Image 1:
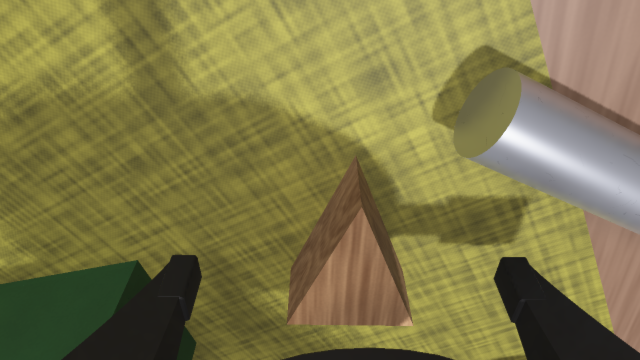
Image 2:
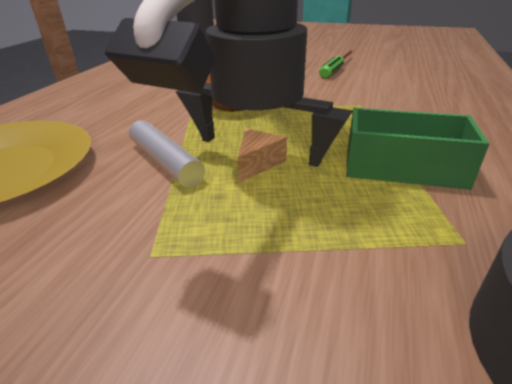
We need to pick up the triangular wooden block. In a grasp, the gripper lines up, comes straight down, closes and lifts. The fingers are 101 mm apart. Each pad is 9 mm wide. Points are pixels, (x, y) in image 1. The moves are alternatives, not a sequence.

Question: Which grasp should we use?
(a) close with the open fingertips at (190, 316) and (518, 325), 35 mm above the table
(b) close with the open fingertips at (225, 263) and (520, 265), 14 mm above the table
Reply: (b)
